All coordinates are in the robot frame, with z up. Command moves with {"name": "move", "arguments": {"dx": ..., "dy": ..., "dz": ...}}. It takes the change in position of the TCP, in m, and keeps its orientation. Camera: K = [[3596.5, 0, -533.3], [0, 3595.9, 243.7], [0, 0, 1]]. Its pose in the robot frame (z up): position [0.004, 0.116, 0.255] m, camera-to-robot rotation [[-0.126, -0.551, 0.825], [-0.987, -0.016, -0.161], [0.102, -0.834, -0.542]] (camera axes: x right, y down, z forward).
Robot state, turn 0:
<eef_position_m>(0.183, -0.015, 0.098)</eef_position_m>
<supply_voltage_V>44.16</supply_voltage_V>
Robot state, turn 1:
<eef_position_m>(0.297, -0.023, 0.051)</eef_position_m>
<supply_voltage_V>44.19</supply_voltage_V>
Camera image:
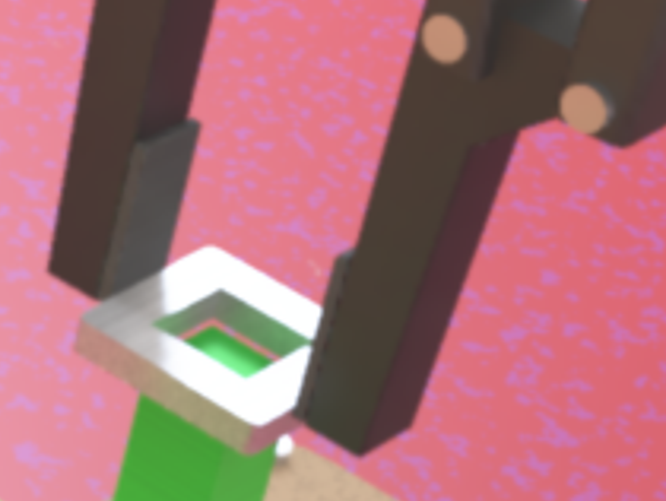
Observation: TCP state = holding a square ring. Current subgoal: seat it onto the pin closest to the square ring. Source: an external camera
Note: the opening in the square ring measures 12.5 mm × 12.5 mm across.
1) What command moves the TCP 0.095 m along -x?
{"name": "move", "arguments": {"dx": -0.095, "dy": 0.000, "dz": 0.000}}

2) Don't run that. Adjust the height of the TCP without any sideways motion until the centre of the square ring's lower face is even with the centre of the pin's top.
{"name": "move", "arguments": {"dx": 0.000, "dy": 0.000, "dz": 0.000}}

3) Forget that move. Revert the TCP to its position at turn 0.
{"name": "move", "arguments": {"dx": -0.114, "dy": 0.008, "dz": 0.047}}
